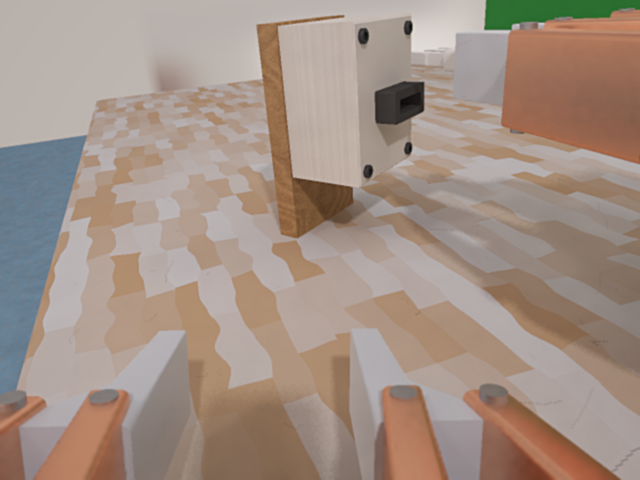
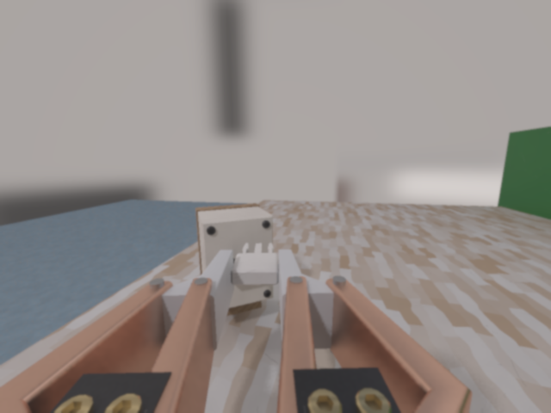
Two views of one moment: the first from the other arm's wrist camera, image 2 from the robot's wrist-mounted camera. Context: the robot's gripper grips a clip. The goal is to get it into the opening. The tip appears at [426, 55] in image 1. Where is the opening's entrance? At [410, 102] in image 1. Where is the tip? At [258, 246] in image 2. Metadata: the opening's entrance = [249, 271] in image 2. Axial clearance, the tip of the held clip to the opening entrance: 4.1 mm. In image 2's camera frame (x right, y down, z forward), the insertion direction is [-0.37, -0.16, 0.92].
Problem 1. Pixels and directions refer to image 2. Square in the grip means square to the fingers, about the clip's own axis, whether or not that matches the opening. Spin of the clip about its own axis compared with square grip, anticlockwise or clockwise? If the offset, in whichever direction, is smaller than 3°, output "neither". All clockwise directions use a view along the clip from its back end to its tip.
neither
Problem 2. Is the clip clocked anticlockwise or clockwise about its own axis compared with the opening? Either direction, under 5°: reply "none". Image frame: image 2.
none
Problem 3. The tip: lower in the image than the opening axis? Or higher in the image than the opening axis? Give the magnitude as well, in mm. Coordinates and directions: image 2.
18 mm higher
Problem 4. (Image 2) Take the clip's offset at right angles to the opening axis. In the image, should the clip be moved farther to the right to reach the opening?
No
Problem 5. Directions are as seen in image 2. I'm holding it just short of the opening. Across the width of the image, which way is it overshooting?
To the right.
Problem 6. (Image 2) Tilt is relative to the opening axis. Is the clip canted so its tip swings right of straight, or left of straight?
Right
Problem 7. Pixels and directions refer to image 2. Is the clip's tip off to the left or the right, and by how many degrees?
The right, 20°
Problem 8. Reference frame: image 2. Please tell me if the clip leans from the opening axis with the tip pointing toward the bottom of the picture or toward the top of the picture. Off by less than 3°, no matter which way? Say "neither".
neither
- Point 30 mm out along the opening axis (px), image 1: [482, 105]
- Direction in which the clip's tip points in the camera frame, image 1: [-0.55, -0.31, 0.78]
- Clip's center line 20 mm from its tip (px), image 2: [257, 259]
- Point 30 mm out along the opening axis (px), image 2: [263, 295]
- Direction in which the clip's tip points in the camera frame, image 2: [-0.02, -0.18, 0.98]
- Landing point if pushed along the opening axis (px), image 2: [257, 244]
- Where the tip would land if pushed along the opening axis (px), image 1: [417, 55]
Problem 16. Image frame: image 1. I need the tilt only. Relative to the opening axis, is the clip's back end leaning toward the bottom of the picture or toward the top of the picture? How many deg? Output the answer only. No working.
3° down
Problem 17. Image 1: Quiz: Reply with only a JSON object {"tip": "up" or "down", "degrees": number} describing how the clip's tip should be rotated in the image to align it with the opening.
{"tip": "down", "degrees": 3}
